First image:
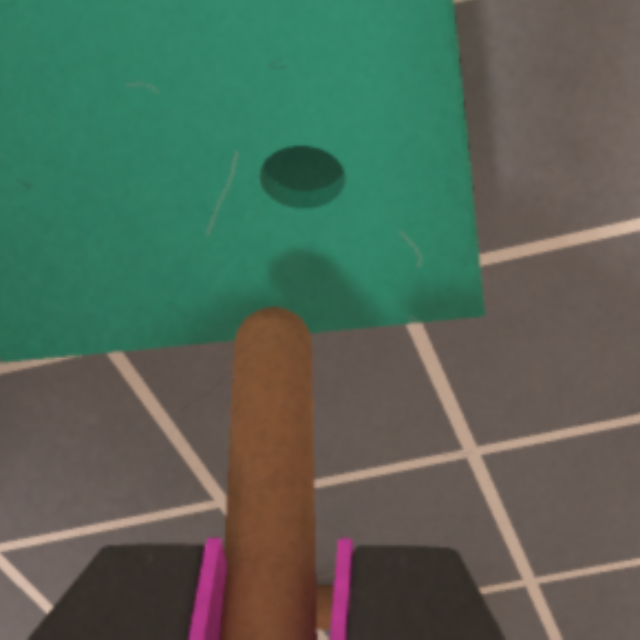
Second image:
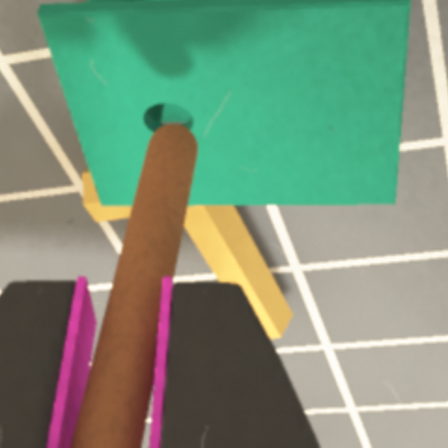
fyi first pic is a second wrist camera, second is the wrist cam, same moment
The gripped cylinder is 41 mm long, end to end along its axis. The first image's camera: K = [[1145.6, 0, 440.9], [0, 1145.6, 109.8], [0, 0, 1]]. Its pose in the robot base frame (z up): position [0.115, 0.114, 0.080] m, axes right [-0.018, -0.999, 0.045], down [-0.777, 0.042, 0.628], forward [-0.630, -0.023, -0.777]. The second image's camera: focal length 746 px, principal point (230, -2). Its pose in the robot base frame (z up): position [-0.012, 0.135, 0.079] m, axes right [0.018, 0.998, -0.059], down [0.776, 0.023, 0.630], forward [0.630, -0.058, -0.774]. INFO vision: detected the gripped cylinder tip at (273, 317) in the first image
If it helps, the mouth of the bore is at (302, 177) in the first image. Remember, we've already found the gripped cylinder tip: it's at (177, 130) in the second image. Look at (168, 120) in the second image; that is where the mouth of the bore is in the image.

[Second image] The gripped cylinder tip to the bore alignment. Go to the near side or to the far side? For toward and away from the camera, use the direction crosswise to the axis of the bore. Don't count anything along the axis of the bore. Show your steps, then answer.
The second image: leading end at (177, 130), bore at (168, 120)
The first image: leading end at (273, 317), bore at (302, 177)
Let g be the gap along the axis, d the offset away from the second image's camera, and s the offset to the right in the second image
s ≈ 1.2 mm
In the second image it looks 0.9 mm out along the axis: 0.76 g + 0.66 d - 0.01 s = 0.9
In the first image it looks 10.1 mm out along the axis: 0.67 g - 0.74 d - 0.02 s = 10.1
Solving: g = 7.3 mm, d = -7.1 mm
Final answer: Far side

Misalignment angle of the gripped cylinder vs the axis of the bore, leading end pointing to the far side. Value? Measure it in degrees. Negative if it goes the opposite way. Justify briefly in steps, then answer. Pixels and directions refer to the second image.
If it were straight, the gripped cylinder would be seen about 50° from end-on
It's seen about 50° from end-on
Its rear end leans 50 - 50 = 0°
Final answer: 0

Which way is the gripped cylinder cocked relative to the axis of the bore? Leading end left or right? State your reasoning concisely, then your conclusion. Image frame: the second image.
Leading end at (177, 130)
30 mm back along its center line: (112, 418)
If it were straight, that would be at (133, 420)
The difference has a component of 21.5 px left
At about 12.63 px/mm, that's 21.5 / 12.63 = 1.7 mm
Its rear end leans asin(1.7 / 30) = 3° that way, so its leading end points right
Final answer: Right

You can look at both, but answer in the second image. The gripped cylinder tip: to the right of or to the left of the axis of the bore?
Right

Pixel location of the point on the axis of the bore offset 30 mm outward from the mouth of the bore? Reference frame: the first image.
(274, 558)

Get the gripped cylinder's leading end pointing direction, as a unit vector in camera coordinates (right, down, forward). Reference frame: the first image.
[-0.10, -0.62, 0.77]

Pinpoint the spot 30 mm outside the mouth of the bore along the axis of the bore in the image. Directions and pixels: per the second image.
(128, 365)

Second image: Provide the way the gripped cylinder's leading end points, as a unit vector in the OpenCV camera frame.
[0.12, -0.63, 0.77]

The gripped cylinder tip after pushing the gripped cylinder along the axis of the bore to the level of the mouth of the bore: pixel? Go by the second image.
(184, 82)

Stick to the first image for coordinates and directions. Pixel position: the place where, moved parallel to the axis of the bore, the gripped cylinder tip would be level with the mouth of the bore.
(280, 244)

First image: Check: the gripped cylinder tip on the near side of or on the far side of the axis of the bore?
Far side

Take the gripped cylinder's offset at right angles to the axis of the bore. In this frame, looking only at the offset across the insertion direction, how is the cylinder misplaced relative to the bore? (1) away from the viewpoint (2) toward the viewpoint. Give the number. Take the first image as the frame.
1
